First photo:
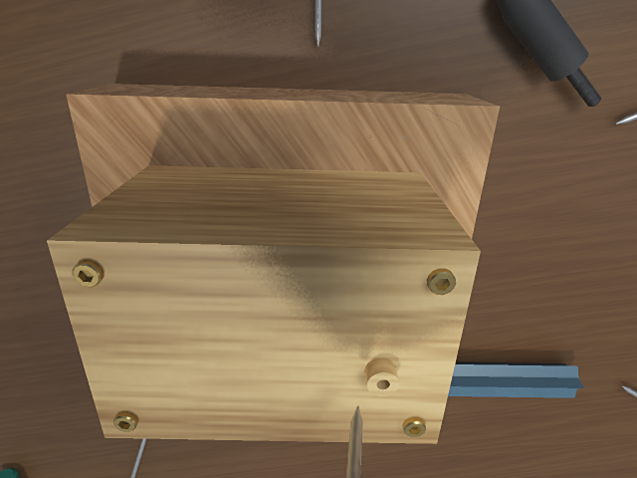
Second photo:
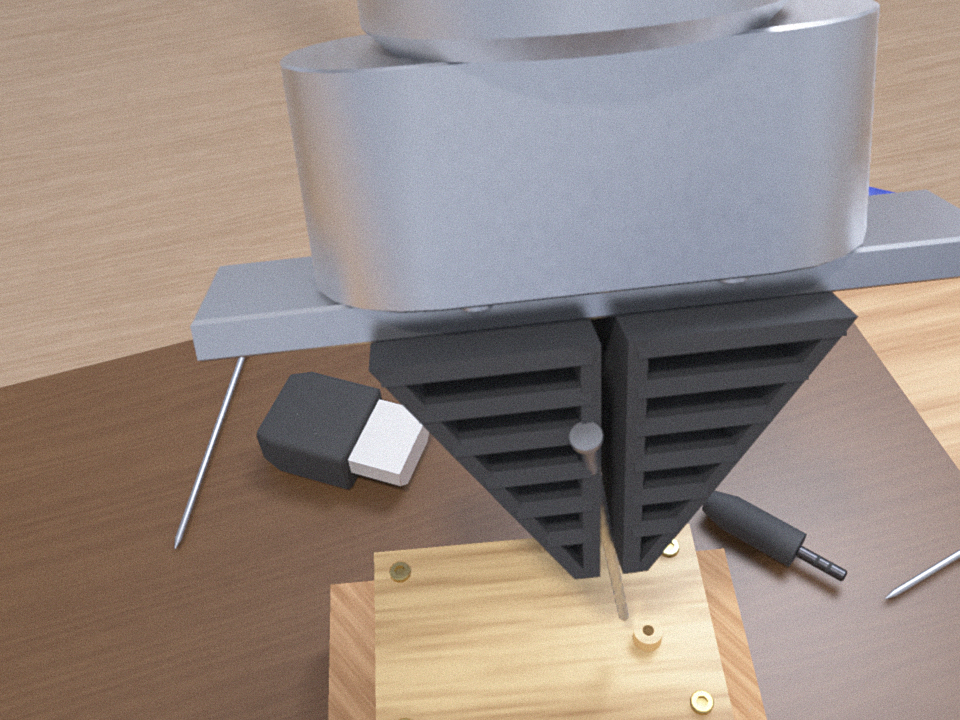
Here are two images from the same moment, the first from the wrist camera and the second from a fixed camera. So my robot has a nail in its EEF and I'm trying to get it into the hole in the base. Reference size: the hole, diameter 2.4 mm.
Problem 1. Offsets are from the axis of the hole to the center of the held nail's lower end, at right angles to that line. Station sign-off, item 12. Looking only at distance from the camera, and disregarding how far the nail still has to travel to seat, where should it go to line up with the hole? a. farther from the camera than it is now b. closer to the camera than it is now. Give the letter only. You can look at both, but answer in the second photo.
a

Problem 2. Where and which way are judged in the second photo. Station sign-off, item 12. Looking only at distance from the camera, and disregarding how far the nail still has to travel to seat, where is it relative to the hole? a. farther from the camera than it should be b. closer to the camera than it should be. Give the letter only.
b

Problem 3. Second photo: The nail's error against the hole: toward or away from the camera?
Toward

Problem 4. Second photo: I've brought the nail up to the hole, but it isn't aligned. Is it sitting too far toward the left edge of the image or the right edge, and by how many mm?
The left edge, 4.7 mm

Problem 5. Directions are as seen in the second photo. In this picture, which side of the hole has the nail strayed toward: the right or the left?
It has strayed toward the left.

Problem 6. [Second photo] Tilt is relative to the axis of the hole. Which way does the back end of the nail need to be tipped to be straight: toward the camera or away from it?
The back end needs to be tipped away from the camera.

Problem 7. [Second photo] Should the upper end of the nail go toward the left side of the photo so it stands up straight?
No
